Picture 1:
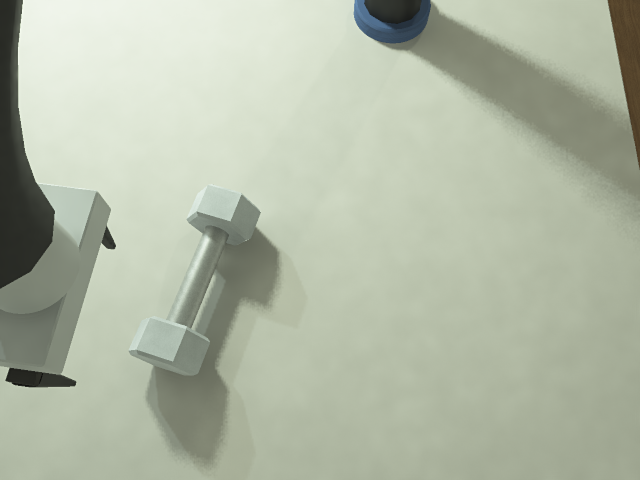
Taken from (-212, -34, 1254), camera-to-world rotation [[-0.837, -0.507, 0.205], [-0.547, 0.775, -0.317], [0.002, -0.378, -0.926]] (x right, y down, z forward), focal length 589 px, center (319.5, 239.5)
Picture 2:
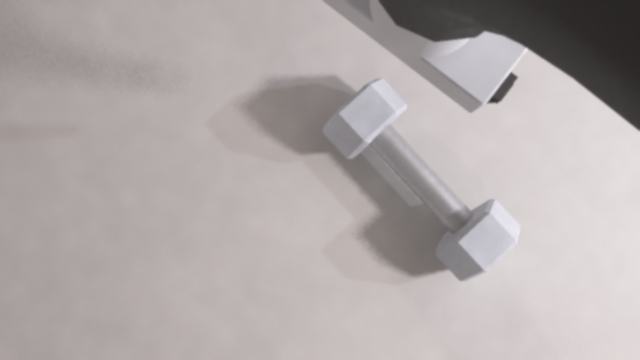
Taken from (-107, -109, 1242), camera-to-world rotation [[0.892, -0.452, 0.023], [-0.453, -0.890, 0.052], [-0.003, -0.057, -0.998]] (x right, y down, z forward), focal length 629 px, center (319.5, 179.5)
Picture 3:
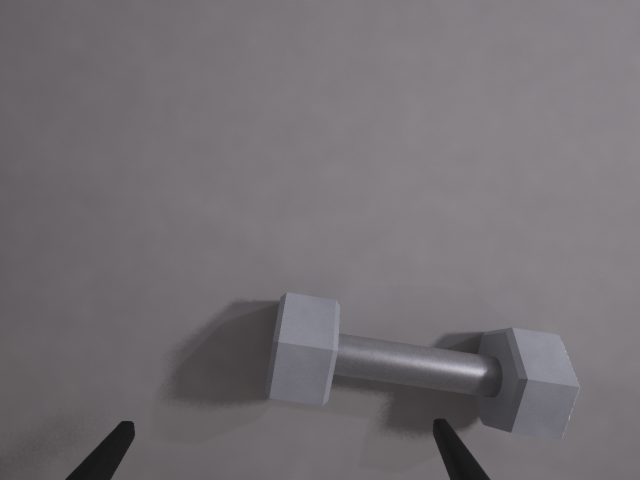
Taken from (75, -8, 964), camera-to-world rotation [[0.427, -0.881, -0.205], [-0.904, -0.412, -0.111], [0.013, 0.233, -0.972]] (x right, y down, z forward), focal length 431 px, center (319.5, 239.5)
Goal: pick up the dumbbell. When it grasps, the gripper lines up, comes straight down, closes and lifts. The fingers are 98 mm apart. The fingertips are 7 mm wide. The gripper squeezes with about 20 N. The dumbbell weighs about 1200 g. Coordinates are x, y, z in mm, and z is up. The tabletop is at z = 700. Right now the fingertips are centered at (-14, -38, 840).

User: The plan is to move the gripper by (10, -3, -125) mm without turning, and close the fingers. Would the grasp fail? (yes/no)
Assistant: yes
